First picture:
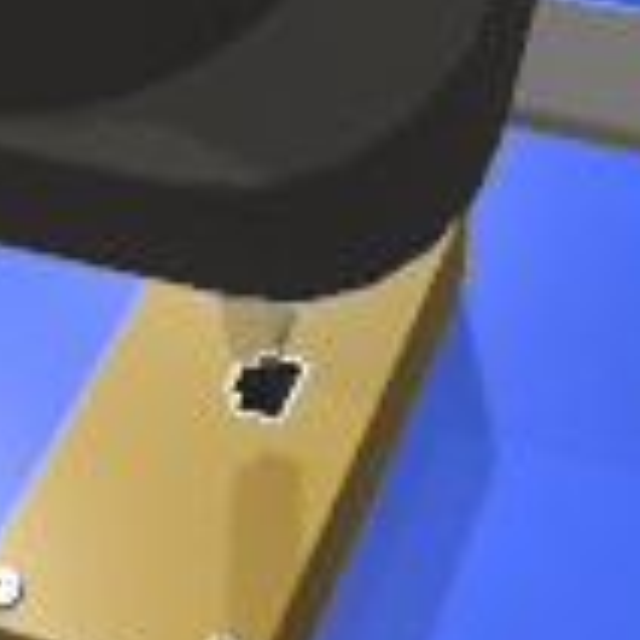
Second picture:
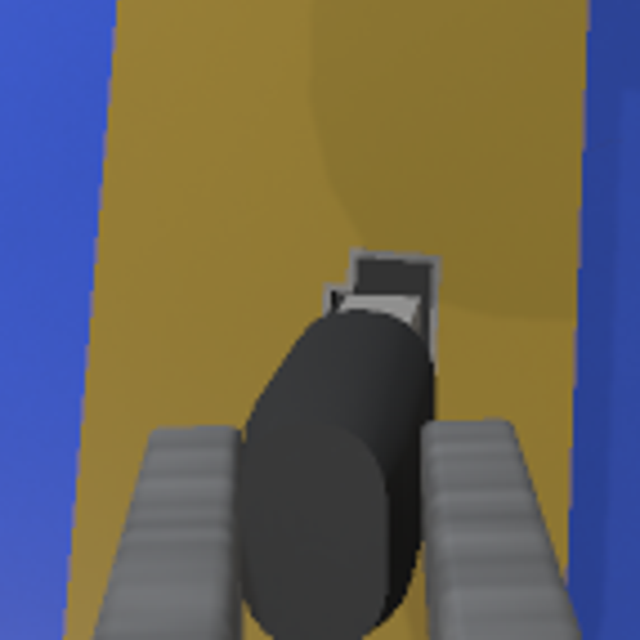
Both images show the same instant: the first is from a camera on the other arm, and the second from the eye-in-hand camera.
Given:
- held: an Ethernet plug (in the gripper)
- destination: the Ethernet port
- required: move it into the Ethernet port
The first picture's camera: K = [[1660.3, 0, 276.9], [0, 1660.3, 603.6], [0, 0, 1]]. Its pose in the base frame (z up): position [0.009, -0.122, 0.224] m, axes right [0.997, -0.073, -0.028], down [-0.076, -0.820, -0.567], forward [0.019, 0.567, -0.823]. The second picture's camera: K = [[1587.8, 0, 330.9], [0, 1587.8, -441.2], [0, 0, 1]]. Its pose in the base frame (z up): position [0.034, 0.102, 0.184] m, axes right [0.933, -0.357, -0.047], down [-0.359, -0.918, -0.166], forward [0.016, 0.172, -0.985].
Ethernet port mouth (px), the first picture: (270, 386)
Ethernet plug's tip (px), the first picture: (265, 341)
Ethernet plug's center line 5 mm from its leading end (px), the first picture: (261, 317)
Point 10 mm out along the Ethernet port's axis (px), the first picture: (268, 343)
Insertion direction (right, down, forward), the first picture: [0.03, 0.57, 0.82]
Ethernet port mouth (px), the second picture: (390, 328)
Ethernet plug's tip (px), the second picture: (385, 366)
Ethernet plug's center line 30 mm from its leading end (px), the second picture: (334, 483)
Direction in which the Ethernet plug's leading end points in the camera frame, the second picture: [0.15, 0.21, 0.96]
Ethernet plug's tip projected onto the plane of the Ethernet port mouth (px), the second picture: (387, 329)
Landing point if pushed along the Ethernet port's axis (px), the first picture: (267, 386)
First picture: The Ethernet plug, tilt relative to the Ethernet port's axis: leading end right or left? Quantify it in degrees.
Right, 5°
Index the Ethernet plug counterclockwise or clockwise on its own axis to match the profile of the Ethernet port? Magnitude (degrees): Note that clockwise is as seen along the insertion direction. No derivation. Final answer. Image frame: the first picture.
Clockwise, 5°
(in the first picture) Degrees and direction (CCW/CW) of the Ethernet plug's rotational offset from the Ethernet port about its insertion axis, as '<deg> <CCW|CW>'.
5 CCW
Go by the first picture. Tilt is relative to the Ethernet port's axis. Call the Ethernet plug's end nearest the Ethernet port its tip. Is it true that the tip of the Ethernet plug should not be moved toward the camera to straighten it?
Yes
